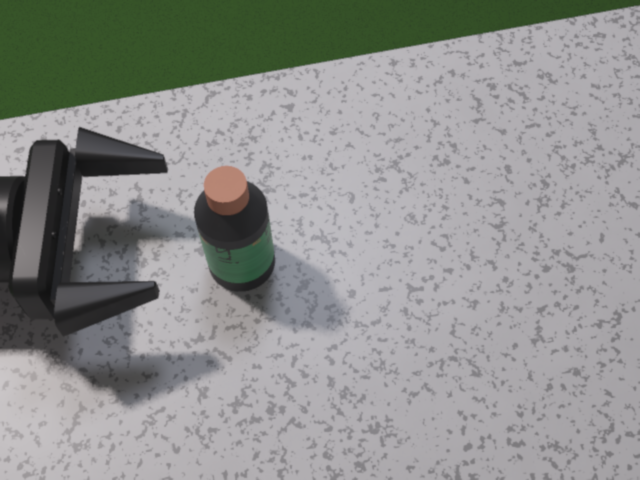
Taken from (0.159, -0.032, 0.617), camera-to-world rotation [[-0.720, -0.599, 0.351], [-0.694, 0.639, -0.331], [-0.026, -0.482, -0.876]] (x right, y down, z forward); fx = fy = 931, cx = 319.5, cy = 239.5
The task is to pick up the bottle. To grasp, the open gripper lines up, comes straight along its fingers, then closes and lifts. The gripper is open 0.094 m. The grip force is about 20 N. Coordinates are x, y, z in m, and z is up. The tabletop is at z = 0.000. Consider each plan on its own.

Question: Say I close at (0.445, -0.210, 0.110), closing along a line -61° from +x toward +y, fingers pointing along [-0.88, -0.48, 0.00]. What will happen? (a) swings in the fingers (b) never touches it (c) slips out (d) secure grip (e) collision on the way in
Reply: c

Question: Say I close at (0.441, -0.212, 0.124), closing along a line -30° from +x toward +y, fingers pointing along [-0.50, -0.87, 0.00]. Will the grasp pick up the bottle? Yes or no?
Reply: No

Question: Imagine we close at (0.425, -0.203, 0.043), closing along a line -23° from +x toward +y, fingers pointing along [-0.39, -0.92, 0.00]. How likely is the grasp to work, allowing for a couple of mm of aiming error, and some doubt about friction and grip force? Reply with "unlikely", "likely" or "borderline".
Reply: likely

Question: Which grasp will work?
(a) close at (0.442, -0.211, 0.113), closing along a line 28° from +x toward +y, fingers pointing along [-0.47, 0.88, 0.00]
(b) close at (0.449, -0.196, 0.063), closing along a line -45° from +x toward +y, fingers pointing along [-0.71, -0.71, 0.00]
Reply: (a)

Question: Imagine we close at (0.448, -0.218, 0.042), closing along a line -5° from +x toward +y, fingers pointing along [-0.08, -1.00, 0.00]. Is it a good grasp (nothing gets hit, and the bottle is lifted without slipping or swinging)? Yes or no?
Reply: Yes

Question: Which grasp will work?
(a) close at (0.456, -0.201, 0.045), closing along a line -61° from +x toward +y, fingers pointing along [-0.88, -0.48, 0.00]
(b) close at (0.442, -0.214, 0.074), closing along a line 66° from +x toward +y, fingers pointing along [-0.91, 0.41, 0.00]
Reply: (b)
